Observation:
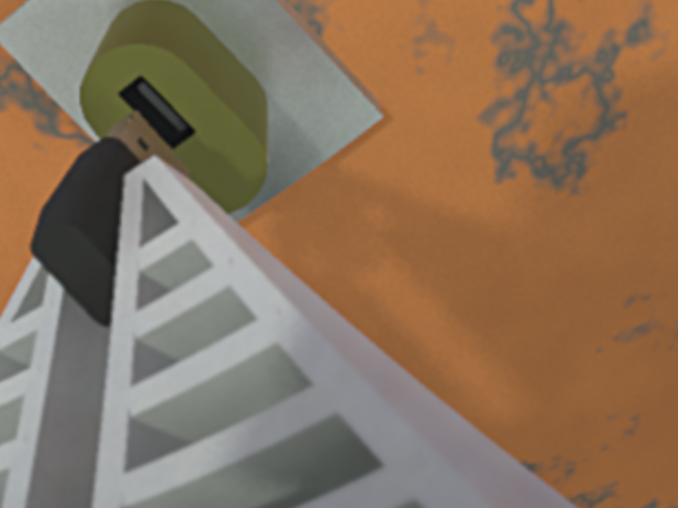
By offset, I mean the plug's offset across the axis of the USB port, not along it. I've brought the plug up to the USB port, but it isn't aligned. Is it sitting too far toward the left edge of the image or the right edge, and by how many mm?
The right edge, 0.7 mm

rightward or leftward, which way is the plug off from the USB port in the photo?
rightward

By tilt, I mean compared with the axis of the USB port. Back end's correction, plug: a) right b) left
a

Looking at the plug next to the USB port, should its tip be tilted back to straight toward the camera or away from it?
Its tip should be tilted back toward the camera.

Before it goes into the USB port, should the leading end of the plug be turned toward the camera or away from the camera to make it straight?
toward
